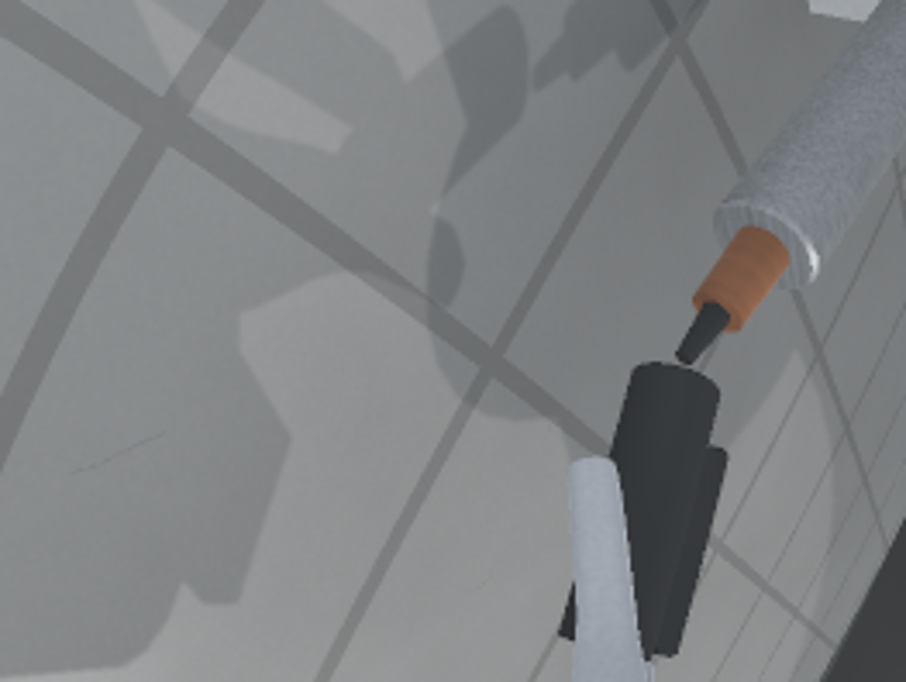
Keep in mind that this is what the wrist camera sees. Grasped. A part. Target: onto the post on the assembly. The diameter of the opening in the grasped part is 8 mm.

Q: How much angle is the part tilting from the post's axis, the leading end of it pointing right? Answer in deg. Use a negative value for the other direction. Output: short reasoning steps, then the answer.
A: Leading end at (676, 381)
10 mm back along its center line: (654, 467)
If it were straight, that would be at (626, 451)
The difference has a component of 32.1 px right
At about 9.54 px/mm, that's 32.1 / 9.54 = 3.4 mm
Its back end leans asin(3.4 / 10) = 20° that way, so its leading end points left
Final answer: -20
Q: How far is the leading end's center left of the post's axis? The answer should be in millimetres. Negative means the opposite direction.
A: -0.8
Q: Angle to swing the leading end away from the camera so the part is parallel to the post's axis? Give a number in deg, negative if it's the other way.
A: 3
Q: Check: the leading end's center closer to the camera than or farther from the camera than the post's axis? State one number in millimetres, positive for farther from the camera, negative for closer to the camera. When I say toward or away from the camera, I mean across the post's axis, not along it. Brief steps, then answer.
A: Leading end at (676, 381), post at (683, 358)
Gap along the axis ≈ 4.2 mm
Pushed straight on, it lands at (696, 353)
Its miss has a component of 11.8 px closer to the camera
Scale that way ≈ 4.08 px/mm
Offset = 11.8 / 4.08 = 2.9 mm
Final answer: -2.9
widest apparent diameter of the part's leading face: 92 px
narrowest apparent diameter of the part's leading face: 33 px
